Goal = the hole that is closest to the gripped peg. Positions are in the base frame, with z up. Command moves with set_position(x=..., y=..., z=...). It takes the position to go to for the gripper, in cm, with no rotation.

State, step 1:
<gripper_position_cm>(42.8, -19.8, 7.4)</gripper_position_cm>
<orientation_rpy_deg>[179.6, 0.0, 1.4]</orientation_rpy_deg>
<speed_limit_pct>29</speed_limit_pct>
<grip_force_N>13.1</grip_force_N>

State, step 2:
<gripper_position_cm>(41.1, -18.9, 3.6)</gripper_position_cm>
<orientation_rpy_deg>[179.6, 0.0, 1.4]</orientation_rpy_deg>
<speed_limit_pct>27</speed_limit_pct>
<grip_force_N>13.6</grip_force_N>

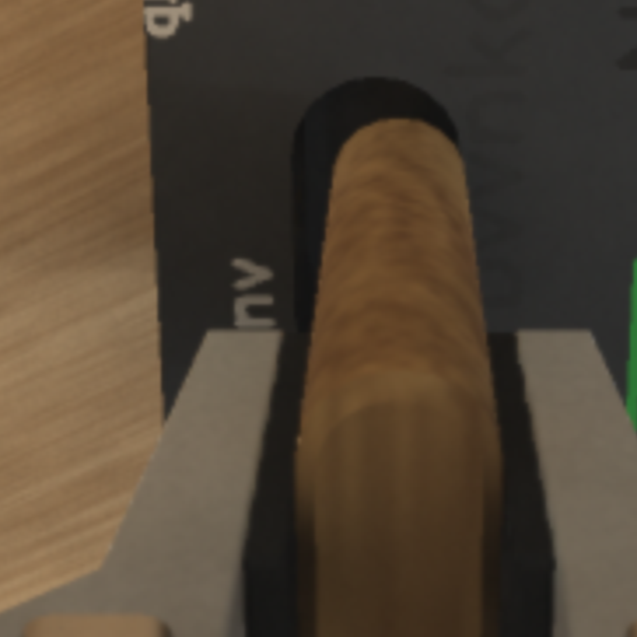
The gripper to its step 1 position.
set_position(x=42.8, y=-19.8, z=7.4)
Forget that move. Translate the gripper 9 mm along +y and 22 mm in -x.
set_position(x=38.9, y=-18.0, z=3.6)
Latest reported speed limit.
27%
